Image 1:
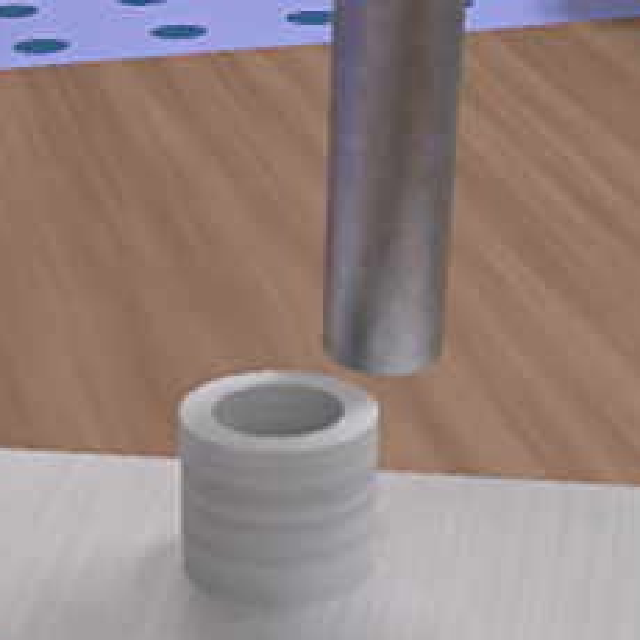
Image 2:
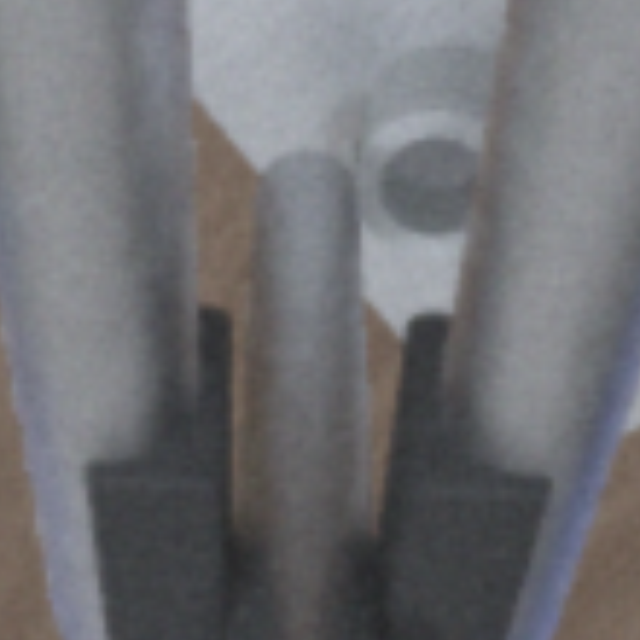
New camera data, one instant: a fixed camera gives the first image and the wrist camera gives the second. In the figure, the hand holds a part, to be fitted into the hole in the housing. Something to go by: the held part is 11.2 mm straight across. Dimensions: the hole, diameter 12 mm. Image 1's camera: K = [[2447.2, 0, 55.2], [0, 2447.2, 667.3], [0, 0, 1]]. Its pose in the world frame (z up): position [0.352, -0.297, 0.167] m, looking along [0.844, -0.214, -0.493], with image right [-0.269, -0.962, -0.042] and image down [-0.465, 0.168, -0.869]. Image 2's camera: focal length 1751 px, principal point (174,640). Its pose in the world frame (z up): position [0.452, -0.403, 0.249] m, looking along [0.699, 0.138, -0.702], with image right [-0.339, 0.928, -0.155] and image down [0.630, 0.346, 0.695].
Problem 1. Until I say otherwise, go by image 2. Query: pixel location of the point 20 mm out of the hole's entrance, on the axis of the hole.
(424,290)

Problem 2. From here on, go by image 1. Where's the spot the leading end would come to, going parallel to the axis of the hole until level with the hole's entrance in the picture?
(381,366)

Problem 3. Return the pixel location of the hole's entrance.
(278,410)

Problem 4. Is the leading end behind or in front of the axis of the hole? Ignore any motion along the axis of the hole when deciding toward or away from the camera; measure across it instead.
Behind

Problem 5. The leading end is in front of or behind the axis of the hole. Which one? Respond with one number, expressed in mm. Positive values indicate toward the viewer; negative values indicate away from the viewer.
-10

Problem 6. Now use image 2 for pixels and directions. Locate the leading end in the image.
(306,199)

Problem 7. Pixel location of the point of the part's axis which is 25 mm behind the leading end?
(305,303)

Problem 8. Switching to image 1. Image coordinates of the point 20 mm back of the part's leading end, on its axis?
(392,146)

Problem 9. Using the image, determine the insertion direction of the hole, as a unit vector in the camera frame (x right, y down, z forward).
[0.04, 0.87, 0.49]

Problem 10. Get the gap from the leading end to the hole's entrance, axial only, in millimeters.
2

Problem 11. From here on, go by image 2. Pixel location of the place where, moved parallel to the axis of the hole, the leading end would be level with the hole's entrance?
(308,188)

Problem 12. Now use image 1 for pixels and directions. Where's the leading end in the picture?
(382,343)

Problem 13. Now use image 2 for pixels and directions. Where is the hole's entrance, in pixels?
(435,187)

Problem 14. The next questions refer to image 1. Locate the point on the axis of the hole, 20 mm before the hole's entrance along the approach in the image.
(279,195)

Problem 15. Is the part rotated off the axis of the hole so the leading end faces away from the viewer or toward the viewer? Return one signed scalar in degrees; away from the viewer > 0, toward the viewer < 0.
9

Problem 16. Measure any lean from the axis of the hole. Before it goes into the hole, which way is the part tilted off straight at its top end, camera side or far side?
Camera side

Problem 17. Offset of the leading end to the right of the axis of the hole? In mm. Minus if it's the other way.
9

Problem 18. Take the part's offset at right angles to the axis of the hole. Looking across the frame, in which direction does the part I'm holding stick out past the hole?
To the right.
